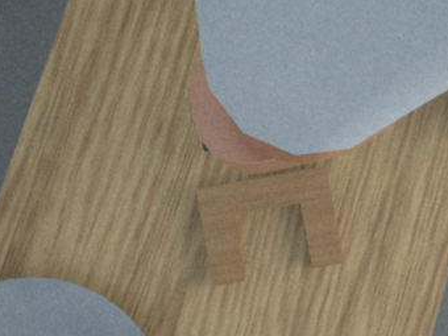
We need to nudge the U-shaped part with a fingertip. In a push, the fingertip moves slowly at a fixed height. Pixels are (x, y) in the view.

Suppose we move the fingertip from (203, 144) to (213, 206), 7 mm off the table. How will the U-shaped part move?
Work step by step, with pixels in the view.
In the view, it goes mostly down.
The center of mass is at (268, 217).
The push's line passes left of the center of mass.
Pushing down, left of the center of mass, turns it counterclockwise.
Answer: It slides, and turns counterclockwise by about 15° (seen from above).
